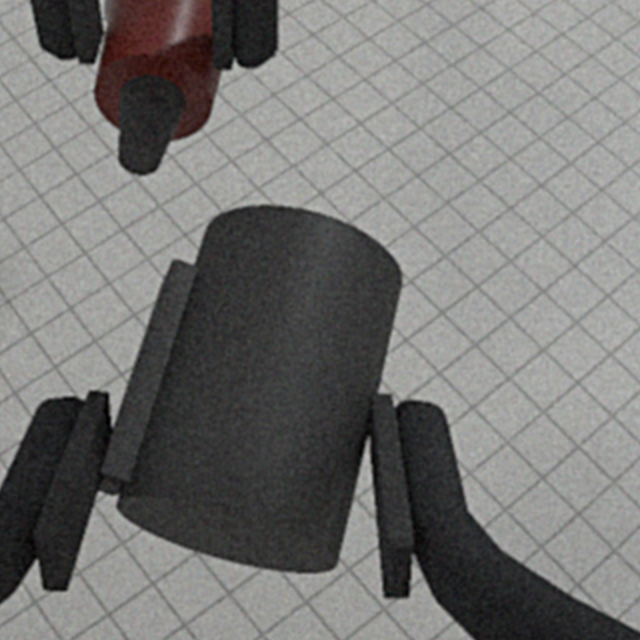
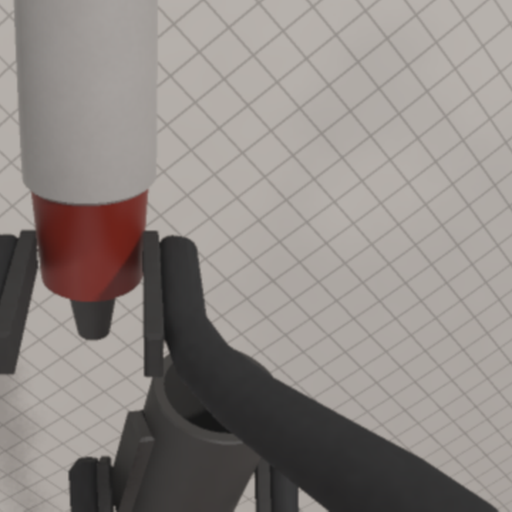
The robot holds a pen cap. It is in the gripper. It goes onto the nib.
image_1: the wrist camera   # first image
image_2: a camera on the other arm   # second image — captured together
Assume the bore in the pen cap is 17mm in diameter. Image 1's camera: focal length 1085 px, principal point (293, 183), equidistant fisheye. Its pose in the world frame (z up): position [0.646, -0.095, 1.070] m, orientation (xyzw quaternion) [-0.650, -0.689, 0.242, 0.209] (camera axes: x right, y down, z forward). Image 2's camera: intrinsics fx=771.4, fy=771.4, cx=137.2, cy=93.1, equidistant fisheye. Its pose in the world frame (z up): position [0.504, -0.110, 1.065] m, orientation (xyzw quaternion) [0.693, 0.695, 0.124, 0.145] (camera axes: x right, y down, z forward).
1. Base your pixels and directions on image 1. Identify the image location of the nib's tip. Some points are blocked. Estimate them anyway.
(138, 161)
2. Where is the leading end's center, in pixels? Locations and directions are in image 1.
(303, 259)
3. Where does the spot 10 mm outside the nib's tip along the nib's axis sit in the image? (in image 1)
(123, 232)
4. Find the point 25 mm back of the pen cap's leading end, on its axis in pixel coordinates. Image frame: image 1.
(238, 493)
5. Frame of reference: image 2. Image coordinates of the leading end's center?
(218, 390)
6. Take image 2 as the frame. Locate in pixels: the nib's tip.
(93, 331)
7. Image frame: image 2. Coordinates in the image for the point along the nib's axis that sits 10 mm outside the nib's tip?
(95, 384)
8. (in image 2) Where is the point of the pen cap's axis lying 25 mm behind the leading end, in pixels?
(183, 480)
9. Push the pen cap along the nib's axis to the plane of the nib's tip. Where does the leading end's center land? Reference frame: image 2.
(222, 328)
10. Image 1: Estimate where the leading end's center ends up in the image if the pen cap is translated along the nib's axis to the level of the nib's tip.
(310, 174)
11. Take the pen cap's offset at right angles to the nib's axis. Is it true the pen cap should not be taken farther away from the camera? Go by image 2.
Yes
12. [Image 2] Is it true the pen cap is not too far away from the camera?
No
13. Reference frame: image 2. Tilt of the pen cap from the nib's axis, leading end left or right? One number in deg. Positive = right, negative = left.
10.2
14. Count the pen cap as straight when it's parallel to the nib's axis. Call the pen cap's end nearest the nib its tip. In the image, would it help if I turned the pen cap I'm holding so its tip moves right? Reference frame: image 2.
No
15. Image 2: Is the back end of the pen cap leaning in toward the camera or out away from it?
away
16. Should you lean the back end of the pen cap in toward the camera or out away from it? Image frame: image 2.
toward
